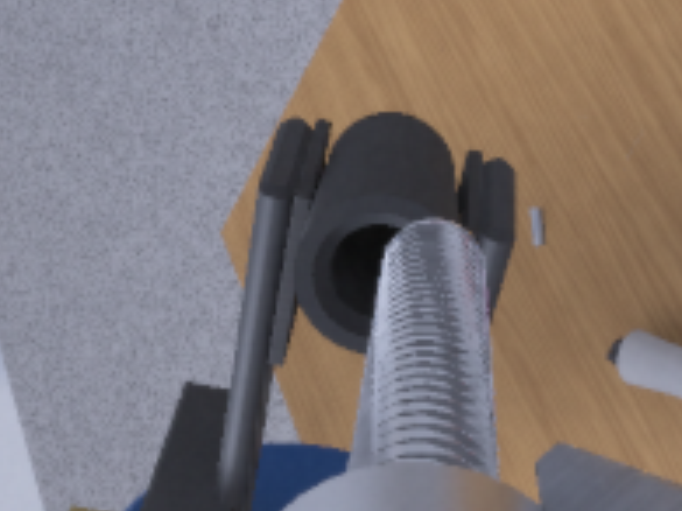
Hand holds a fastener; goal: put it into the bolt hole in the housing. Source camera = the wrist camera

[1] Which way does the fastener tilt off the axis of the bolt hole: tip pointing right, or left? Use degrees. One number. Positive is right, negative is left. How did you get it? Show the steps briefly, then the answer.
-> Tip at (434, 264)
30 mm back along its center line: (428, 382)
If it were straight, that would be at (436, 375)
The difference has a component of 7.5 px left
At about 10.97 px/mm, that's 7.5 / 10.97 = 0.7 mm
Its rear end leans asin(0.7 / 30) = 1° that way, so its tip points right
Answer: +1
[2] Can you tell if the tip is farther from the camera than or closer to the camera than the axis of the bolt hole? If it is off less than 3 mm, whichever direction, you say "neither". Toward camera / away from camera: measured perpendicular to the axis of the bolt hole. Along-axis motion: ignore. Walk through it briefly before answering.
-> Tip at (434, 264), bolt hole at (378, 276)
Gap along the axis ≈ 6.7 mm
Pushed straight in, it lands at (433, 246)
Its miss has a component of 33.3 px closer to the camera
Scale that way ≈ 7.73 px/mm
Offset = 33.3 / 7.73 = 4.3 mm
Answer: Closer
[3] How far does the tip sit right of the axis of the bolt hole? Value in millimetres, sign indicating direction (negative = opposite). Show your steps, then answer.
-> Tip at (434, 264), bolt hole at (378, 276)
Gap along the axis ≈ 6.7 mm
Pushed straight in, it lands at (433, 246)
Its miss has a component of 53.2 px right
Scale that way ≈ 8.18 px/mm
Offset = 53.2 / 8.18 = 6.5 mm
Answer: +6.5
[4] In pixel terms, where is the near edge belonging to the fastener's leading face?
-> (436, 217)
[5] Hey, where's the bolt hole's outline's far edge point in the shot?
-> (376, 323)
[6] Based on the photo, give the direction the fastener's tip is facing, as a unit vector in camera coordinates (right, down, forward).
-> [0.02, -0.30, 0.95]
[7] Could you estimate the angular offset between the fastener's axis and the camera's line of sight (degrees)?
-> 21
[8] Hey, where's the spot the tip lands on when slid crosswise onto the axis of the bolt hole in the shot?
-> (376, 296)
